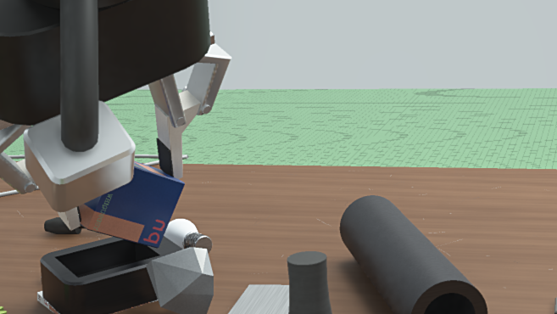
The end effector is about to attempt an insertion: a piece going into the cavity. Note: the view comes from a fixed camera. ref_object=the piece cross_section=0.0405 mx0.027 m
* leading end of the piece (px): (111, 231)
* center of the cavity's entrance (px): (107, 256)
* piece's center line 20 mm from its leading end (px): (127, 193)
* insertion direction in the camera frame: [-0.02, 0.97, 0.25]
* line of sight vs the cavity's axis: 66.4 degrees
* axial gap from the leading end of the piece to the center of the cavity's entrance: 16.2 mm
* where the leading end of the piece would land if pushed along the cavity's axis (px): (113, 261)
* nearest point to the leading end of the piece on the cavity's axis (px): (106, 226)
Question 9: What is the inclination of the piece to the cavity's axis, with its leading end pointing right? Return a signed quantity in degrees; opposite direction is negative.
-25.1
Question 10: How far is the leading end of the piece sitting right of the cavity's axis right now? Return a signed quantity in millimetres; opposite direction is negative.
2.5
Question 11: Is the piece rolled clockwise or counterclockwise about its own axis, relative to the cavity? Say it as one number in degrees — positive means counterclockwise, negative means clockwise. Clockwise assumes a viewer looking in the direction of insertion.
0.0
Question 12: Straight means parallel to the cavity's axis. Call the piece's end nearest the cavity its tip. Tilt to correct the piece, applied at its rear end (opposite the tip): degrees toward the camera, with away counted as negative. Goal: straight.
12.7°
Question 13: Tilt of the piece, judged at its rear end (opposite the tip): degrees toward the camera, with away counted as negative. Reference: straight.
-12.7°
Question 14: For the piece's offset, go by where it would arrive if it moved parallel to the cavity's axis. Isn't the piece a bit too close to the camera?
Yes
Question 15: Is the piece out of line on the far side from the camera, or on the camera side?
On the camera side, 7.4 mm.
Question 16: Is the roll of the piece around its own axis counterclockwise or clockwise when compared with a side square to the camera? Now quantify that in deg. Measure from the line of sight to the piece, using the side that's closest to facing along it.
29.9 degrees counterclockwise
